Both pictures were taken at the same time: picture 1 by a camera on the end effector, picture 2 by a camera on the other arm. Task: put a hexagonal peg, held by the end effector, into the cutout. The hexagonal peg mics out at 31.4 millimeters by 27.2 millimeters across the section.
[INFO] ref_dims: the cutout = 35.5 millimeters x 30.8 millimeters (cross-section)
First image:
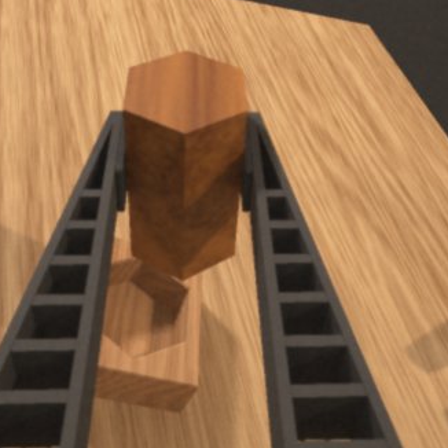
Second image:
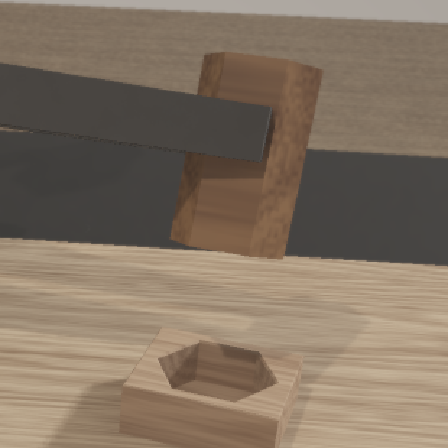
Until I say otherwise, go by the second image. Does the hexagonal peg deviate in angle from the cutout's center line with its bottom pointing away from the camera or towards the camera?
towards
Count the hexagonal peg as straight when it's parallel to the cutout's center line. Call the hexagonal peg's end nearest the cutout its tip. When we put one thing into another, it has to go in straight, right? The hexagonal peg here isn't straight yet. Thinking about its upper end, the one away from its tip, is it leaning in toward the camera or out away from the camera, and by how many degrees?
Out away from the camera, 19 degrees.
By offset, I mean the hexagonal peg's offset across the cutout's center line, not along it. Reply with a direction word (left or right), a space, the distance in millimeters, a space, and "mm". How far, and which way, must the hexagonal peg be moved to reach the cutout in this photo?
right 1.6 mm
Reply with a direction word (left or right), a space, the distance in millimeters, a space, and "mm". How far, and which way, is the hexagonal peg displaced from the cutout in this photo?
left 1.6 mm
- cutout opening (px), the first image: (141, 303)
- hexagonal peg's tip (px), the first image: (183, 232)
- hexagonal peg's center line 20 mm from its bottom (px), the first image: (184, 180)
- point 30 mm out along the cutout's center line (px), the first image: (173, 244)
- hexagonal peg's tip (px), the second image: (225, 249)
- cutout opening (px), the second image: (216, 369)
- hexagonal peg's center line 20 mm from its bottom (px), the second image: (240, 175)
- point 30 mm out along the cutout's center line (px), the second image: (228, 275)
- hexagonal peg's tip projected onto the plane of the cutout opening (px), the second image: (210, 368)
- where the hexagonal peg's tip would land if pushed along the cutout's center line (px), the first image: (141, 308)
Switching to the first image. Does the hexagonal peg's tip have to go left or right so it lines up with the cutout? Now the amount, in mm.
left, 0.8 mm
